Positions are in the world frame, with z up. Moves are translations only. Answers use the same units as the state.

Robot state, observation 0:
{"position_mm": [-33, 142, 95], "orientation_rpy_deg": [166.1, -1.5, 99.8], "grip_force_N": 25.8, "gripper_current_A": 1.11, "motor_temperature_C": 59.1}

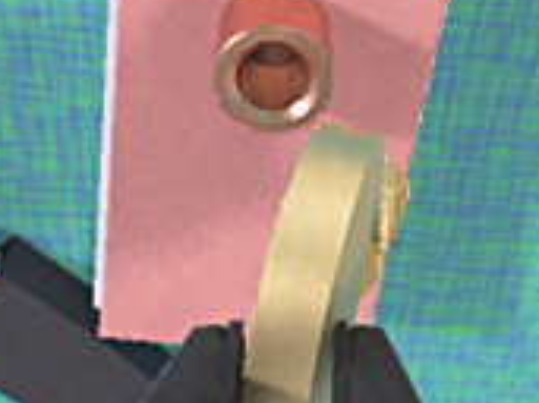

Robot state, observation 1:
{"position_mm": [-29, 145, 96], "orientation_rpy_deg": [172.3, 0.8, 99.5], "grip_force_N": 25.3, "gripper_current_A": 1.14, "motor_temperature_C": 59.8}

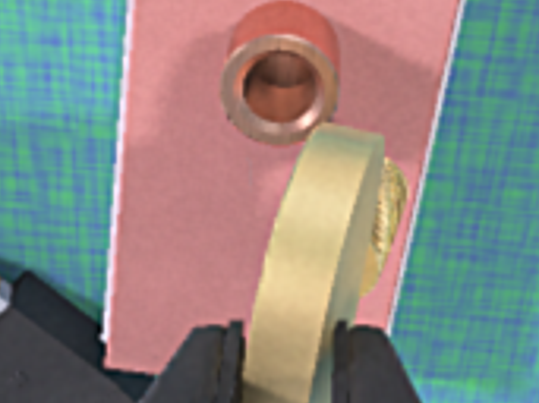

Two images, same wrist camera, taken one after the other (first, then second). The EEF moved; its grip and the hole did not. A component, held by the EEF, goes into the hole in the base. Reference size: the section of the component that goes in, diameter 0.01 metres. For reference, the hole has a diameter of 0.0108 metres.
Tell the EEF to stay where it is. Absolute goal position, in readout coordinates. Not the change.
[-29, 145, 96]
